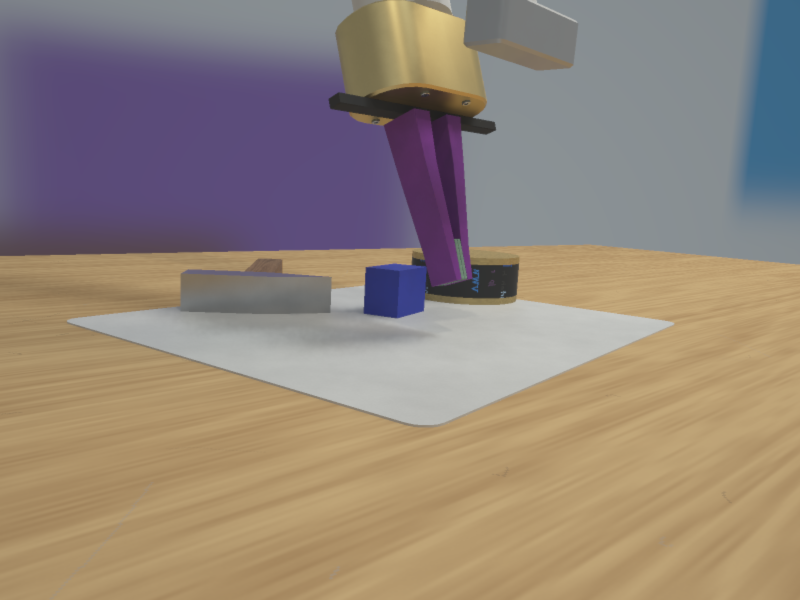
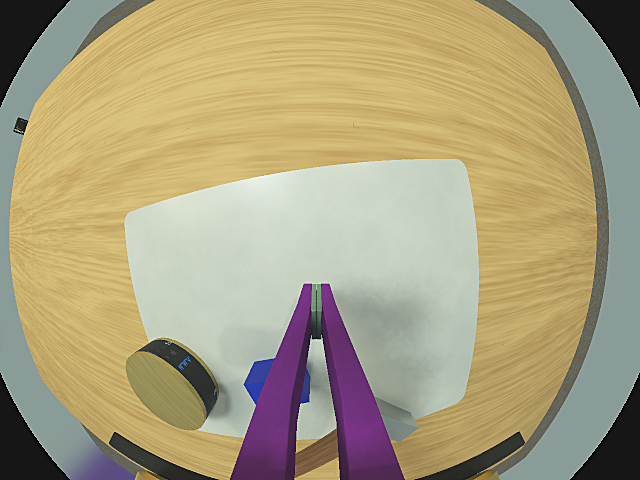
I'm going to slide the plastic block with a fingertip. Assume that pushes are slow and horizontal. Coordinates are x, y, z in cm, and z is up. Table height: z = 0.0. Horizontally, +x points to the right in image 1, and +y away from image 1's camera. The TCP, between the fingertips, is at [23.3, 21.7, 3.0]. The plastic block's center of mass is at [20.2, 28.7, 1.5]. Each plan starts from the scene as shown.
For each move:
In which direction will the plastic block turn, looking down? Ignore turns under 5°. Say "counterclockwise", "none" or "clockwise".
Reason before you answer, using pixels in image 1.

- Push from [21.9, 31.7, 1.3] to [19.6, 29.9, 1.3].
Center of mass: [395, 289]
Path: [419, 288] to [387, 290]
Looking along the push, its line passes 1.2 cm right of the center of mass.
Pushing on the right turns it counterclockwise.
Answer: counterclockwise

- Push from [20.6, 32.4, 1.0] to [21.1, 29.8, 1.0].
Center of mass: [395, 289]
Path: [401, 290] to [408, 296]
Looking along the push, its line passes 1.1 cm left of the center of mass.
Pushing on the left turns it clockwise.
Answer: clockwise
